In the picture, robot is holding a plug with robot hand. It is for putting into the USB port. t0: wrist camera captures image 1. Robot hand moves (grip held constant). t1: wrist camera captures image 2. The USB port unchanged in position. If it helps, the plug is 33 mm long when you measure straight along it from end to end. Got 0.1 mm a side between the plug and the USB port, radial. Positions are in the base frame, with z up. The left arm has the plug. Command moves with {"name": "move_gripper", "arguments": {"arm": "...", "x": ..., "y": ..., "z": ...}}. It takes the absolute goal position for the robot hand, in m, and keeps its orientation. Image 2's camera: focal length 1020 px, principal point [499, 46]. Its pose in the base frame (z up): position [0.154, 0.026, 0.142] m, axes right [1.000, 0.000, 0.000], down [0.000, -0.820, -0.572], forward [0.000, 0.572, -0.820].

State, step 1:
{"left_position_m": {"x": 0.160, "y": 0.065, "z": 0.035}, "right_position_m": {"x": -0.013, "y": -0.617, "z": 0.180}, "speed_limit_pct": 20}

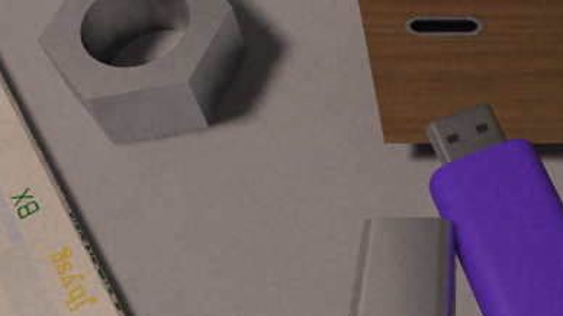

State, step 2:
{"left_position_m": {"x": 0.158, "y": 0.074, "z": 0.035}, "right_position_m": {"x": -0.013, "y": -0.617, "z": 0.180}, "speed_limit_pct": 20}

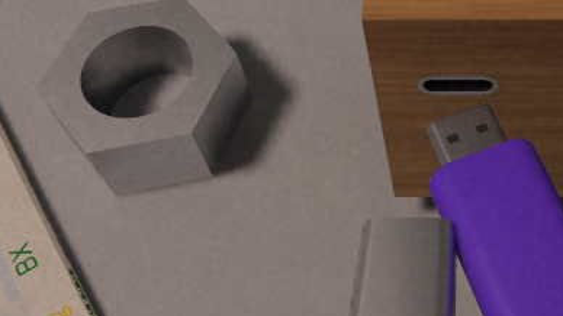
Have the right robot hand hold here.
{"name": "move_gripper", "arguments": {"arm": "right", "x": -0.013, "y": -0.617, "z": 0.180}}

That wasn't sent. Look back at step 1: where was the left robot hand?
{"x": 0.160, "y": 0.065, "z": 0.035}
